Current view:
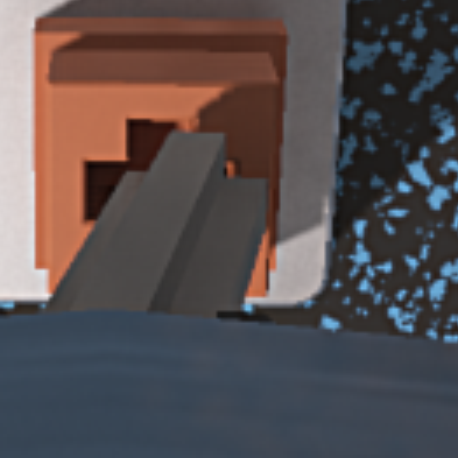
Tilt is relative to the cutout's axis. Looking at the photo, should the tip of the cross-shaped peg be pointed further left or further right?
It should be pointed further left.

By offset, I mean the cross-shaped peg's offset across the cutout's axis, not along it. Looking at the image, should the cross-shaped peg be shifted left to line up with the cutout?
Yes

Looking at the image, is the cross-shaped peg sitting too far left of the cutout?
No

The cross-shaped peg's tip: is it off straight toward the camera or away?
Away, by 3°.

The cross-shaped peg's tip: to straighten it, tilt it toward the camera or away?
Toward, by 3°.

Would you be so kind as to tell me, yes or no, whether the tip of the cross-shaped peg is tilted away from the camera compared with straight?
Yes
